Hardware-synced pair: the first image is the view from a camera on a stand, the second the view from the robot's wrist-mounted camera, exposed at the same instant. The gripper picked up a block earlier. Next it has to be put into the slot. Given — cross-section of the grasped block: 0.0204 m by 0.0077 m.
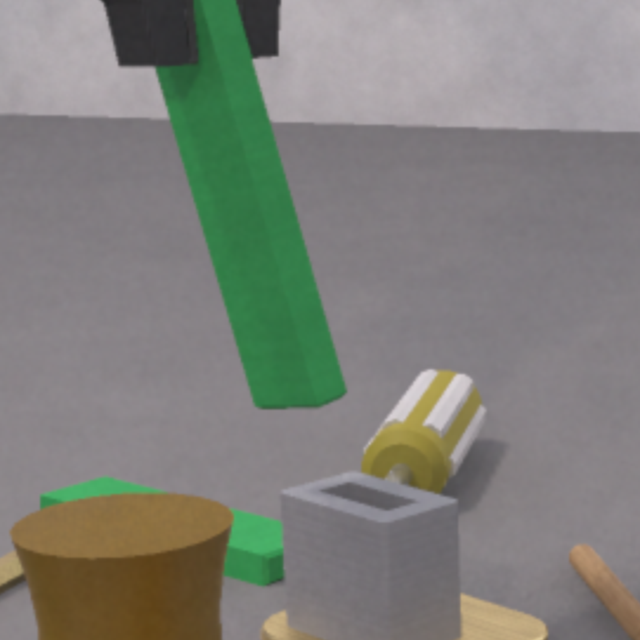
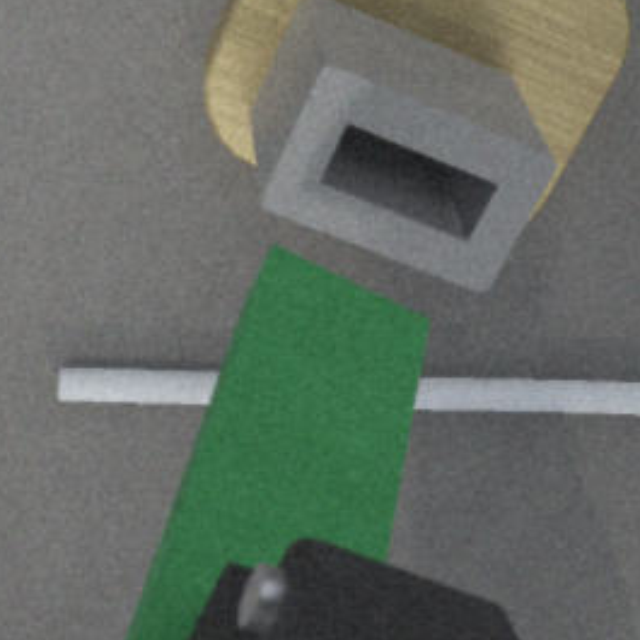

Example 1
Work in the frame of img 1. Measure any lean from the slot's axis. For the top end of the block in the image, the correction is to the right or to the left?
right
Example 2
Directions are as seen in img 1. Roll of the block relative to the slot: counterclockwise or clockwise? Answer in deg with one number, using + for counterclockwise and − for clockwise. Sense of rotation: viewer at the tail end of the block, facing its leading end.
0
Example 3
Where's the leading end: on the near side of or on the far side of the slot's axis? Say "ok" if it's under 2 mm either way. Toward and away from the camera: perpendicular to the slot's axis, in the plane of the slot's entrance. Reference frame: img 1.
ok
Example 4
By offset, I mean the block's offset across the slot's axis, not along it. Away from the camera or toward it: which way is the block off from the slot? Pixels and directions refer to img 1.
toward
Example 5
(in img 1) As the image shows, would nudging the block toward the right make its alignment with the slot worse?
No
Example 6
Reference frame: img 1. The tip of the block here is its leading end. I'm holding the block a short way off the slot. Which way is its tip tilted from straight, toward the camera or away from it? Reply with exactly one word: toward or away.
toward
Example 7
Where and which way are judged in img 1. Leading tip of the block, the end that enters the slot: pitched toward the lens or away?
Toward the lens
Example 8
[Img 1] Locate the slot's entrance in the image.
(368, 496)
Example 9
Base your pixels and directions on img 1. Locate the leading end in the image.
(301, 404)
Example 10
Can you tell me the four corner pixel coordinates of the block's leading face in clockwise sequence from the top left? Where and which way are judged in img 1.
(262, 409), (284, 400), (341, 398), (319, 407)
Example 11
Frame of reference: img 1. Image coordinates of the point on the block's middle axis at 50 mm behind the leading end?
(230, 157)
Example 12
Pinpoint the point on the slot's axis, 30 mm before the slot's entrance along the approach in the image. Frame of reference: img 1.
(362, 350)
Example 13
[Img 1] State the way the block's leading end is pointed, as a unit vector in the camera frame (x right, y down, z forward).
[0.24, 0.95, 0.21]
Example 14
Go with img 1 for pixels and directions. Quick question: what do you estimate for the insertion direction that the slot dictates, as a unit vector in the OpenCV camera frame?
[0.01, 0.97, 0.24]
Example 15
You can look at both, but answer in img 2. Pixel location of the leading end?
(339, 302)
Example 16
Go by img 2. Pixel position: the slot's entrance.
(409, 183)
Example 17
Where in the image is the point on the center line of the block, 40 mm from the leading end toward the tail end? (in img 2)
(285, 502)
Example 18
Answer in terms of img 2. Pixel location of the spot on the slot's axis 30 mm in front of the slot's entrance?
(444, 292)
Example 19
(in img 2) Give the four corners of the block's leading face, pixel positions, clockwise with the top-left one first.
(278, 249), (419, 317), (398, 353), (259, 287)
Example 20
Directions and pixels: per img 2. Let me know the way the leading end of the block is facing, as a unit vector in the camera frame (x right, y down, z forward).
[0.16, -0.63, 0.76]
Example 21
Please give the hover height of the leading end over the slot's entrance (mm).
19.8 mm
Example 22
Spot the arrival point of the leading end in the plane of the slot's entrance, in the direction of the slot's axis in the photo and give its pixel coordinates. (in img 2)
(324, 231)
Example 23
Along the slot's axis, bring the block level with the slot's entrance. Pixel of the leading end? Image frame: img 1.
(306, 500)
